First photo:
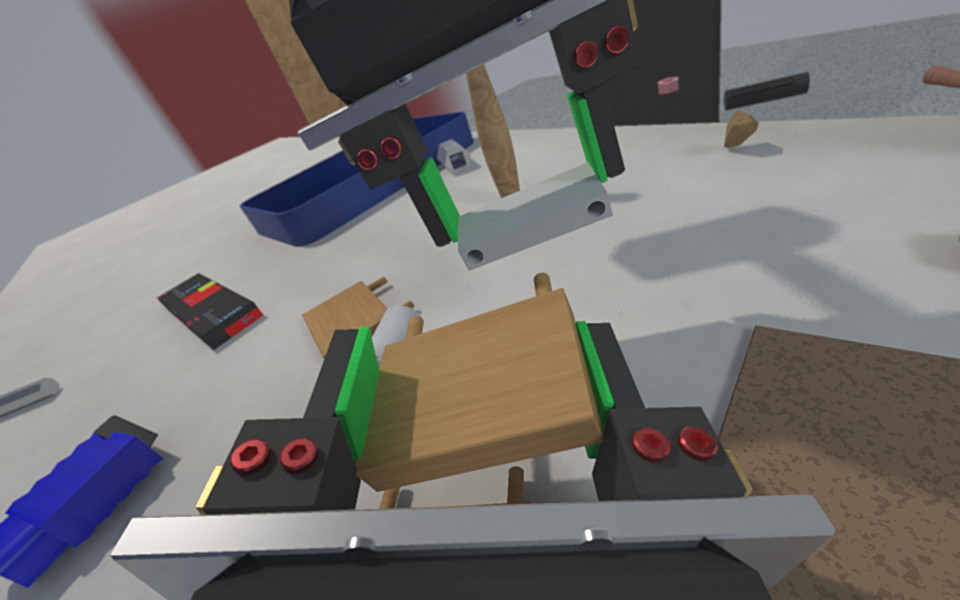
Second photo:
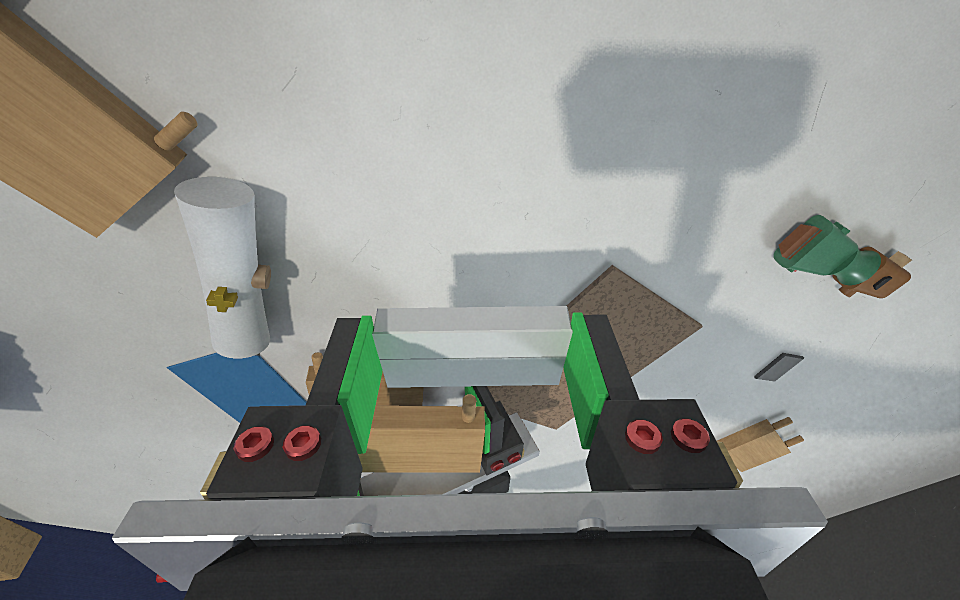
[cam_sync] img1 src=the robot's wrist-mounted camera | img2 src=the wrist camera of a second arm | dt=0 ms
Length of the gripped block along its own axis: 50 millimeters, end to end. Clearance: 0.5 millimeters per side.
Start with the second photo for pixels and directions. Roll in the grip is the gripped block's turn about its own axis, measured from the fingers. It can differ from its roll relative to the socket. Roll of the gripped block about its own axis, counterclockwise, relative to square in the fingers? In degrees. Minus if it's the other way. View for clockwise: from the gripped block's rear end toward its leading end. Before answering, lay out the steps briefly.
Across its leading end, its midline runs from (338, 398) to (476, 399)
Square in the fingers, that would run from (338, 423) to (470, 376)
So it's rolled about 23° counterclockwise
=> +23

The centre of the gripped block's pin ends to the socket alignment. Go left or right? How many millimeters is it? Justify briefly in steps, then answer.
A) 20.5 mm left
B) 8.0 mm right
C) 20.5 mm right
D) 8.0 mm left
Leading end at (407, 398), socket at (473, 373)
Gap along the axis ≈ 18.1 mm
Pushed straight in, it lands at (400, 366)
Its miss has a component of 71.6 px left
Scale that way ≈ 3.5 px/mm
Offset = 71.6 / 3.5 = 20.5 mm
=> C

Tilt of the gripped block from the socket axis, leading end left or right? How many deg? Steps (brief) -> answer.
Leading end at (407, 398)
30 mm back along its center line: (414, 440)
If it were straight, that would be at (417, 440)
The difference has a component of 3.5 px left
At about 2.72 px/mm, that's 3.5 / 2.72 = 1.3 mm
Its rear end leans asin(1.3 / 30) = 2° that way, so its leading end points right
=> Right, 2°

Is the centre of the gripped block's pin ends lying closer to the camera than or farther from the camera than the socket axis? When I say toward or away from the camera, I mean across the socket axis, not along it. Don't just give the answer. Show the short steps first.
The second photo: leading end at (407, 398), socket at (473, 373)
The first photo: leading end at (476, 299), socket at (533, 233)
Let g be the gap along the axis, d the offset away from the second photo's camera, and s the offset to the right in the second photo
s ≈ -20.5 mm
In the second photo it looks 7.7 mm out along the axis: 0.55 g - 0.82 d - 0.13 s = 7.7
In the first photo it looks 13.6 mm out along the axis: 0.51 g + 0.86 d + 0.04 s = 13.6
Solving: g = 18.1 mm, d = 6.0 mm
=> Farther

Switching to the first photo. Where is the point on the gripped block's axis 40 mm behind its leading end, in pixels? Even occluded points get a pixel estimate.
(473, 417)

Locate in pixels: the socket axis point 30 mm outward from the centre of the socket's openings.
(549, 293)

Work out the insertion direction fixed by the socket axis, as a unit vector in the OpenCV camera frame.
[-0.03, -0.62, 0.78]

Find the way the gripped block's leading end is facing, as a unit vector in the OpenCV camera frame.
[0.01, -0.64, 0.77]

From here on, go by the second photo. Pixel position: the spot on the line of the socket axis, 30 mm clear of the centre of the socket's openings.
(474, 423)

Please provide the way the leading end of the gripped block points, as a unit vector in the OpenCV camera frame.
[0.05, -0.69, -0.72]

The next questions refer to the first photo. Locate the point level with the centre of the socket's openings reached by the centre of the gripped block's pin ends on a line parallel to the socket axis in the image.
(474, 264)
